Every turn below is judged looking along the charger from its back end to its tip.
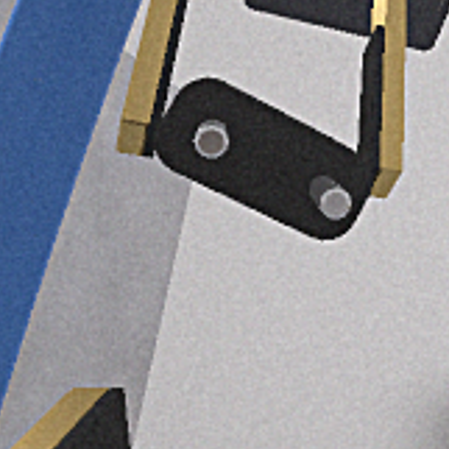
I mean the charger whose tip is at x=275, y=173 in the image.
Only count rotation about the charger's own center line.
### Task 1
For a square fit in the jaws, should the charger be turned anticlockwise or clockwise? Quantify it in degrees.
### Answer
17 degrees clockwise
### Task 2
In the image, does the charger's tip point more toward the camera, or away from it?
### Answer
toward
